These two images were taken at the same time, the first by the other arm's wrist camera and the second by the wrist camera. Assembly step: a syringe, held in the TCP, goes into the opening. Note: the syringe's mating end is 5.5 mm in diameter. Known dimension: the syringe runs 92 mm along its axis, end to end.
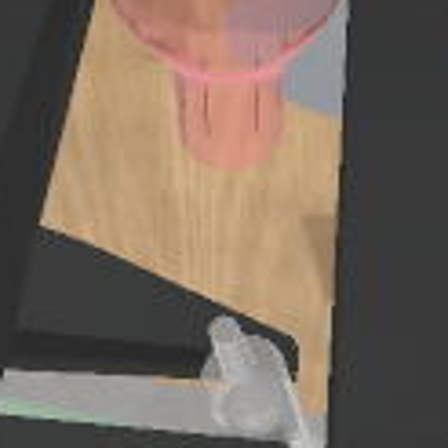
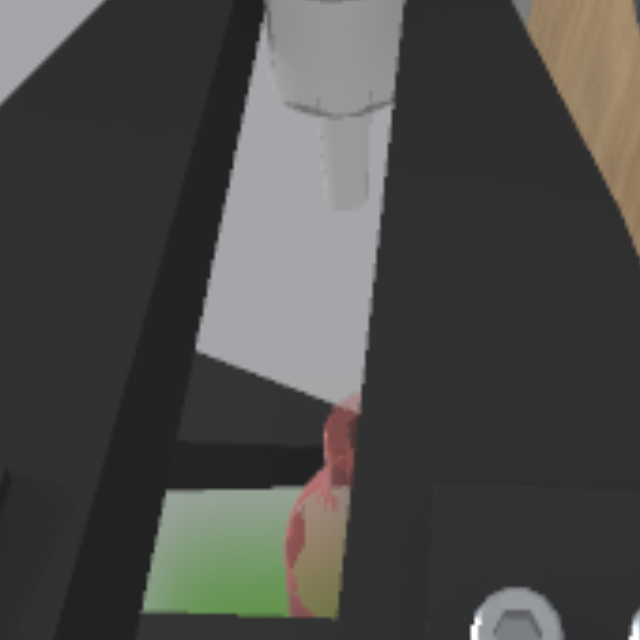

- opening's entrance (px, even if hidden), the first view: (231, 126)
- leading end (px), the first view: (223, 329)
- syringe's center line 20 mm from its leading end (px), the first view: (247, 386)
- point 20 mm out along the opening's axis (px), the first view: (234, 207)
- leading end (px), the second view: (347, 196)
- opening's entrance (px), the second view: (371, 431)
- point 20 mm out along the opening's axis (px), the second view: (373, 351)
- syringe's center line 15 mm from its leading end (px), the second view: (342, 82)
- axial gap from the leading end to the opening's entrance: 53 mm
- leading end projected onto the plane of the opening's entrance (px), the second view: (346, 442)
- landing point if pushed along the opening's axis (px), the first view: (214, 147)
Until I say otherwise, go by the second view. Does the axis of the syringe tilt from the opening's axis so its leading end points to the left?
no
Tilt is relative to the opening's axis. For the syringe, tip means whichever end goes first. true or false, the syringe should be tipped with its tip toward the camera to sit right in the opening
false
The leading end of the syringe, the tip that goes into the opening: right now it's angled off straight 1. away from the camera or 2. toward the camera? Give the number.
2
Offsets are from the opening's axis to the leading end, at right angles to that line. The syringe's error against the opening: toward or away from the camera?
Toward
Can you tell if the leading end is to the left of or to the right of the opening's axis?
left
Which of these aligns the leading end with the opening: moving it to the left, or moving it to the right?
right
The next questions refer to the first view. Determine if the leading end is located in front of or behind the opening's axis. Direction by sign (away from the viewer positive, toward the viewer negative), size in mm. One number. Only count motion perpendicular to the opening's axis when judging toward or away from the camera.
-3
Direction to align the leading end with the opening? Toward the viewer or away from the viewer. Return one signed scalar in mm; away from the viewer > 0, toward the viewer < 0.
3
